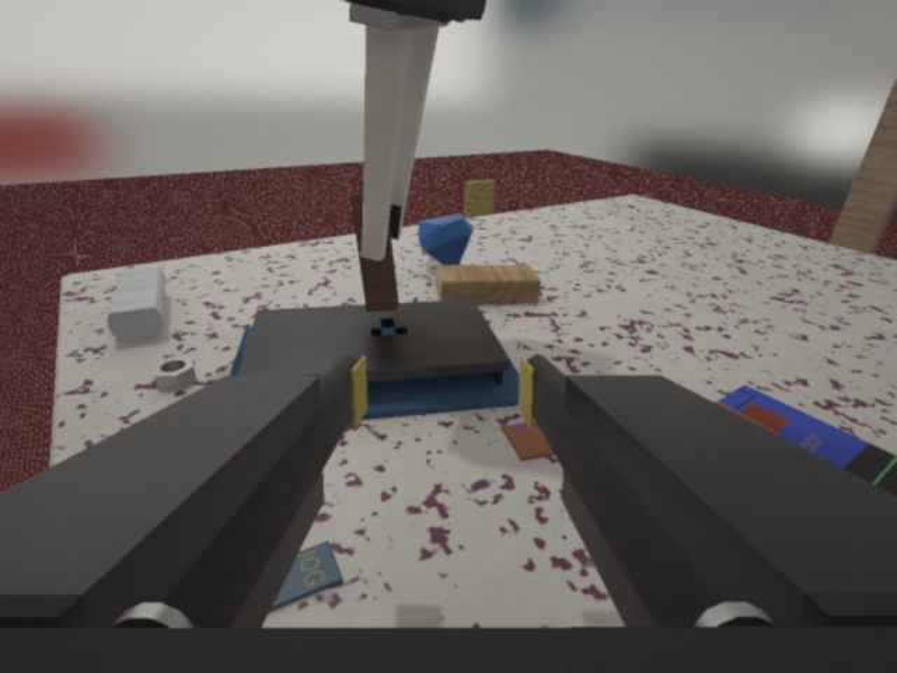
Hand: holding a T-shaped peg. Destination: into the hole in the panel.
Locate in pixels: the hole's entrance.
[388, 326]

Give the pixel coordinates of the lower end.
[386, 307]

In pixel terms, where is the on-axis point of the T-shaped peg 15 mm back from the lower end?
[383, 283]

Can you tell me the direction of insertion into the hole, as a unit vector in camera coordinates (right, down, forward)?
[-0.03, 0.88, 0.47]

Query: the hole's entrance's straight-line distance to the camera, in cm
30.1 cm

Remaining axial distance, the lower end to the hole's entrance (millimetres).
7 mm

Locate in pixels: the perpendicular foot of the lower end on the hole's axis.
[388, 315]

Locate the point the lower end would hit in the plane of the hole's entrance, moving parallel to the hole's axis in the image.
[386, 317]

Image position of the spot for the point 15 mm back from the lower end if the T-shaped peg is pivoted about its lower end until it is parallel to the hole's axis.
[385, 284]

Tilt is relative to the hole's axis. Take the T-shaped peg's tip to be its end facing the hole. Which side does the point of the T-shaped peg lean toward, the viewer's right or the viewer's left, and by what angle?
The viewer's right, 6°

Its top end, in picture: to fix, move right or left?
right

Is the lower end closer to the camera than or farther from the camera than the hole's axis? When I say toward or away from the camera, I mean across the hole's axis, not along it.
Farther

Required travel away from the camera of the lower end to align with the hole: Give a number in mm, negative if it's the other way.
-12

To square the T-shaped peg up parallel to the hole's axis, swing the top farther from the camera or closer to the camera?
Closer

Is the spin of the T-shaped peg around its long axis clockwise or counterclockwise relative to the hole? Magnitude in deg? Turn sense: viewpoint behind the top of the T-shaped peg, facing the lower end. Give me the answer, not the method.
24° clockwise
